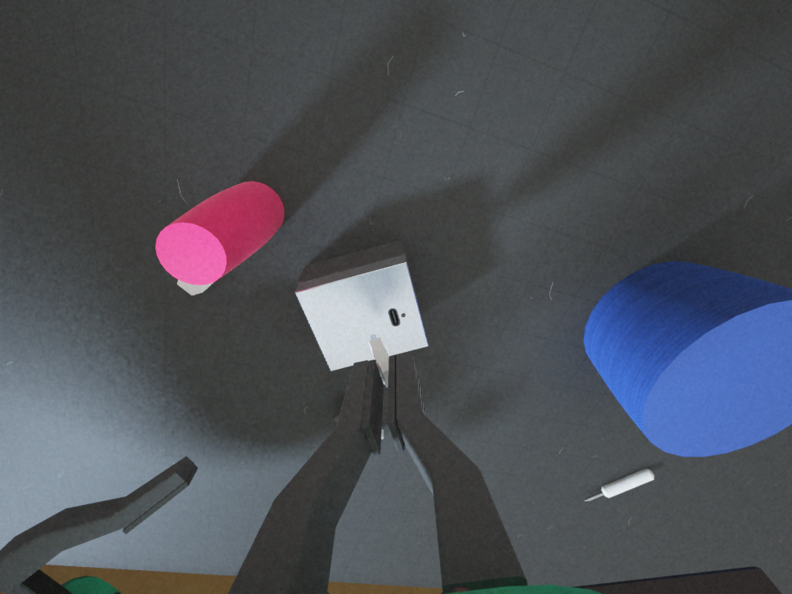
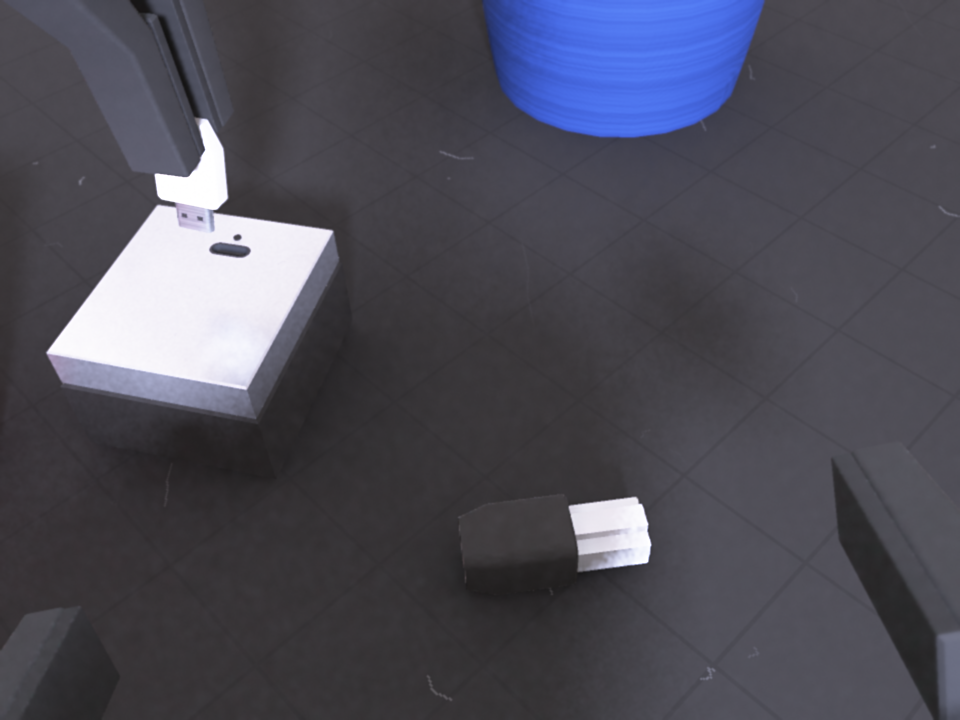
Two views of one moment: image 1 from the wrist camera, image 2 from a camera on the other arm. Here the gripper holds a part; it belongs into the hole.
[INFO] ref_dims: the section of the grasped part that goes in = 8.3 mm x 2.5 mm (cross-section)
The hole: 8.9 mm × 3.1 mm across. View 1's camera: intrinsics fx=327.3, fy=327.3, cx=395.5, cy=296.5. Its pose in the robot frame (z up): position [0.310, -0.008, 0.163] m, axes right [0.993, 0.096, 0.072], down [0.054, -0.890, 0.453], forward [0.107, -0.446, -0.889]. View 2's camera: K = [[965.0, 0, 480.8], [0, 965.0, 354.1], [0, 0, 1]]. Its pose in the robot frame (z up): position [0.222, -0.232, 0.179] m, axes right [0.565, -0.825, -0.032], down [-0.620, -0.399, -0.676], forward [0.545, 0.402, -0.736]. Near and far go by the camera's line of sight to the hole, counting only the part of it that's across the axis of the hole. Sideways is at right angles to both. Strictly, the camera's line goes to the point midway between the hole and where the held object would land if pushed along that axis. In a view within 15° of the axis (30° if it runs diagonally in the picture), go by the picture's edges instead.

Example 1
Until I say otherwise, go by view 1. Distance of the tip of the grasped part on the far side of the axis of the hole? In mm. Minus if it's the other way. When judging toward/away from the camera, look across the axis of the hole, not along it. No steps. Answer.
2.3

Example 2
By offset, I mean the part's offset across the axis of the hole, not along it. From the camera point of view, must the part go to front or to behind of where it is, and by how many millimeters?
To front, 2.3 mm

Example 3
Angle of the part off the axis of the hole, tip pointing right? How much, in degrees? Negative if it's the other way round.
-12

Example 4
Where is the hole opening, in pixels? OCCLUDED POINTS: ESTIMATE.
[394, 317]

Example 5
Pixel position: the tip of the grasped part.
[374, 341]

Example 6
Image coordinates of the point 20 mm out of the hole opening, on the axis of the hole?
[397, 342]

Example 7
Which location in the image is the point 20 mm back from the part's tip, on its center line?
[386, 371]

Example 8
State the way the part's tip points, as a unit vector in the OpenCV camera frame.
[-0.28, -0.44, 0.85]

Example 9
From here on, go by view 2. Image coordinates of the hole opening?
[229, 250]

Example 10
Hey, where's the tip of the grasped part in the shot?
[196, 228]

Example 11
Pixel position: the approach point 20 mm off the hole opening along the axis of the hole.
[209, 180]

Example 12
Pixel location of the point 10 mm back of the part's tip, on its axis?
[191, 186]

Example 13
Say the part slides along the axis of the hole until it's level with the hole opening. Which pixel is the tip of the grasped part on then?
[213, 278]

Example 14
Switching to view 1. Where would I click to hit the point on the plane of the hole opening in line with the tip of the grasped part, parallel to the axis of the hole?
[374, 323]
